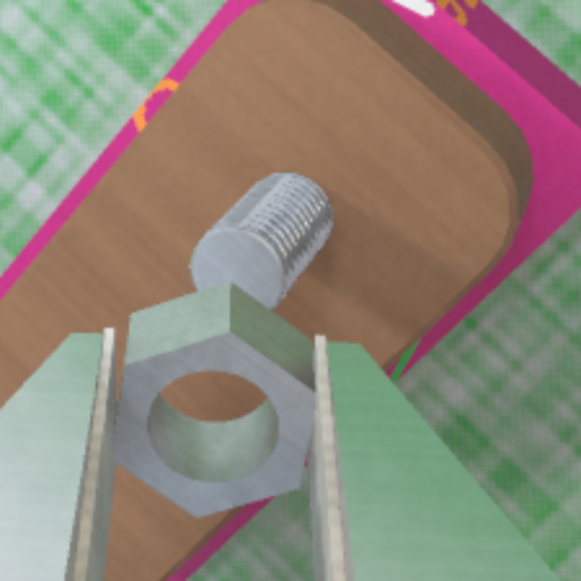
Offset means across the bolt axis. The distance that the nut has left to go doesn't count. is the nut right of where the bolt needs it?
yes

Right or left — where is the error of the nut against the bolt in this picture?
Right

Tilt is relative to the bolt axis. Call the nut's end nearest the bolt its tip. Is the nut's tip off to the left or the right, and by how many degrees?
The left, 19°

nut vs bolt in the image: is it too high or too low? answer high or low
low

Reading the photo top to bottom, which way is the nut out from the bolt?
Toward the bottom

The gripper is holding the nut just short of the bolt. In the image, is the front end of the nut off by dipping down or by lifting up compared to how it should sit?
up
